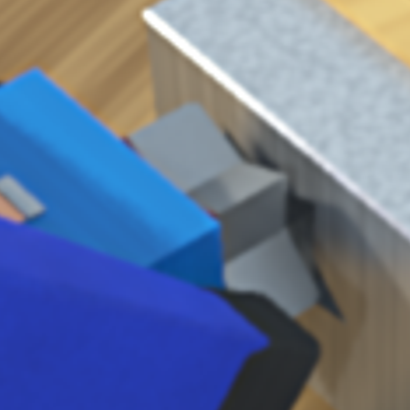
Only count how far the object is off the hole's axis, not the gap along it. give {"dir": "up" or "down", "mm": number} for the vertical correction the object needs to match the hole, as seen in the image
{"dir": "down", "mm": 3}

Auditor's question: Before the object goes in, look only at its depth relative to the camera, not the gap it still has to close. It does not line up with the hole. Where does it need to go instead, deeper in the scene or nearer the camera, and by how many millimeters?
Deeper in the scene, 4 mm

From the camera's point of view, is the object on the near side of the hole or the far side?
The near side.
